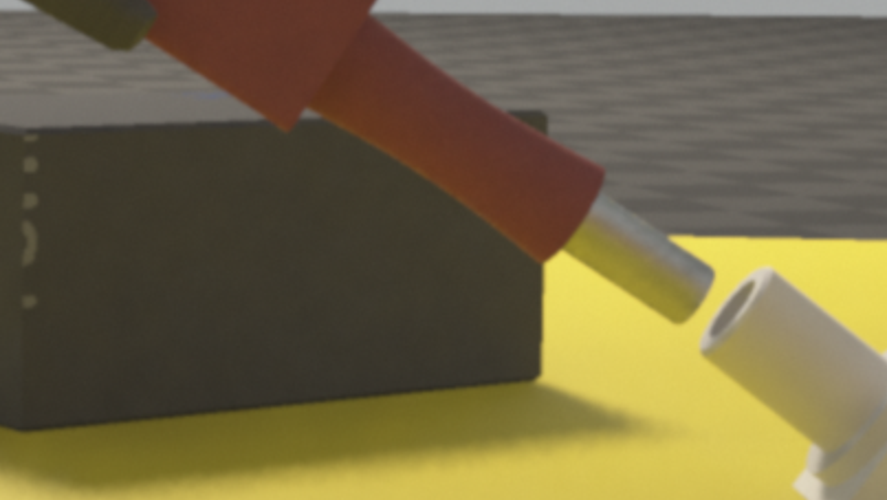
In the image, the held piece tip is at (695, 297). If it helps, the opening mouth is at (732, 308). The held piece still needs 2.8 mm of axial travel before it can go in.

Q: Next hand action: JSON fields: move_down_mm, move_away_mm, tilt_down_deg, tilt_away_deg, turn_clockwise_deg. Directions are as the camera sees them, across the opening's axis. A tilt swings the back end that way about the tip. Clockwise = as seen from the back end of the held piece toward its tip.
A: {"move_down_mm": -1.1, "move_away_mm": -0.5, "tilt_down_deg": -5, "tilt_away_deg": 4, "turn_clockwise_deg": 0}
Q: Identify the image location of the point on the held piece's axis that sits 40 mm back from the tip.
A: (278, 21)
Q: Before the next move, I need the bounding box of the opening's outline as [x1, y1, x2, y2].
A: [709, 279, 755, 337]
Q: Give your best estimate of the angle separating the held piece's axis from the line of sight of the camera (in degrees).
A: 74 degrees
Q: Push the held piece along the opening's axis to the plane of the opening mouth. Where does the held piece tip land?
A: (722, 318)
